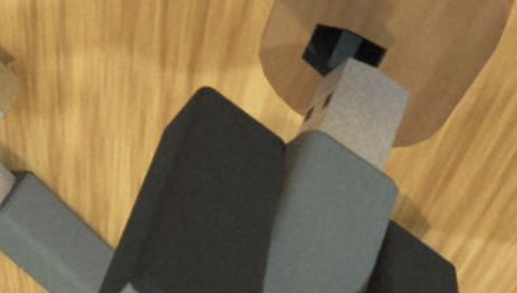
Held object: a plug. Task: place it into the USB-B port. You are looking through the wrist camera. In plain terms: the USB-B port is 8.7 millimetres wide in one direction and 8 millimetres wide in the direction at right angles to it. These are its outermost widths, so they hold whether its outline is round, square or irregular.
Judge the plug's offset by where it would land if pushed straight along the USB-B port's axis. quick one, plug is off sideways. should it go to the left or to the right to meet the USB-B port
to the left
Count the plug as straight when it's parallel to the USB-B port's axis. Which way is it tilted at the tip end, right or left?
left
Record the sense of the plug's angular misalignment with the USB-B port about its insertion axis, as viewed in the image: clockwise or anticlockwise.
clockwise
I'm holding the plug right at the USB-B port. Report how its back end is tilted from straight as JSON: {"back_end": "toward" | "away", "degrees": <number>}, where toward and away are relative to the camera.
{"back_end": "away", "degrees": 3}
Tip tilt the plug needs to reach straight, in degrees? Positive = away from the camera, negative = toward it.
+3°
